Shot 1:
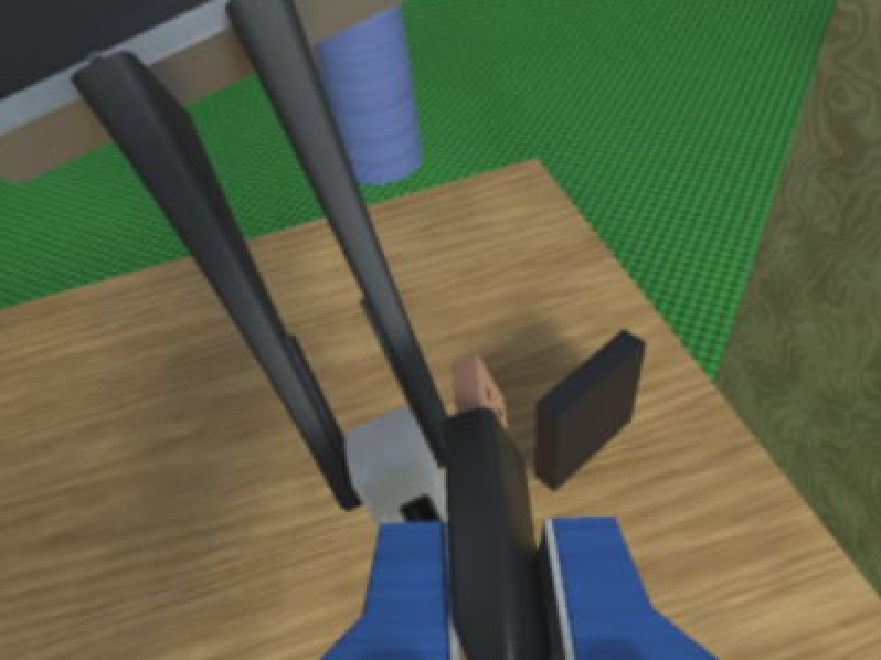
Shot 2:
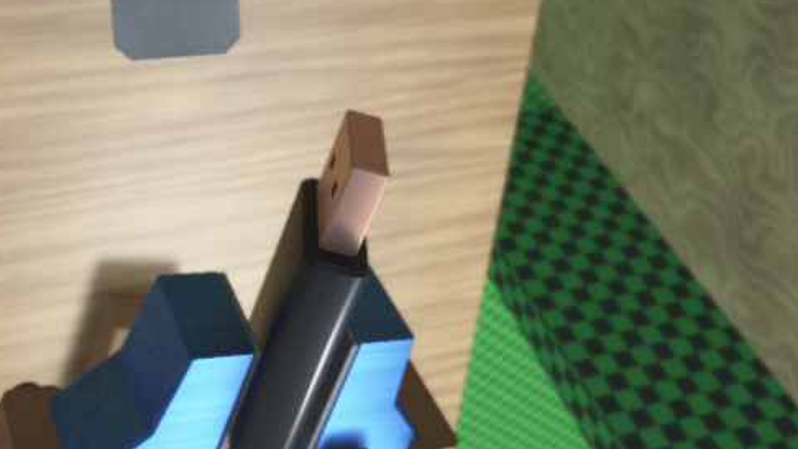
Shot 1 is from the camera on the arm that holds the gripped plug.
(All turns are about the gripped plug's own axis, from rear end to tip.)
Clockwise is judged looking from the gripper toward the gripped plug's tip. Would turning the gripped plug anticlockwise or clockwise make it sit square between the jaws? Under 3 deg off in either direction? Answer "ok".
Clockwise
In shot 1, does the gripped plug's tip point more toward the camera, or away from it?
Away
